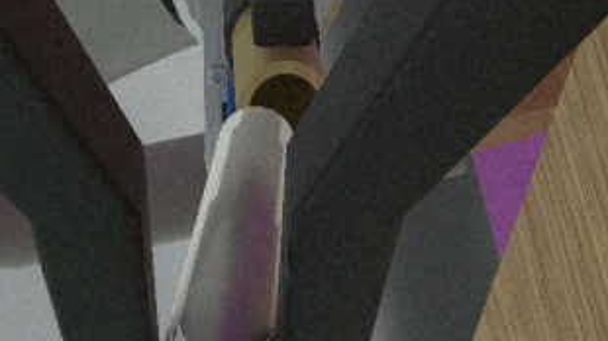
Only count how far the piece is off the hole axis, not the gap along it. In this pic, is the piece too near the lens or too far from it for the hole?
Too near
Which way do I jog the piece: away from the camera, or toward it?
away
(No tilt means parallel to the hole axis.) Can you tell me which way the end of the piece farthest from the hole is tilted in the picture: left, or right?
Left
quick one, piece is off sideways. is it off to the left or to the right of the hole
to the left
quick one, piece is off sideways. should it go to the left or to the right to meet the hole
to the right
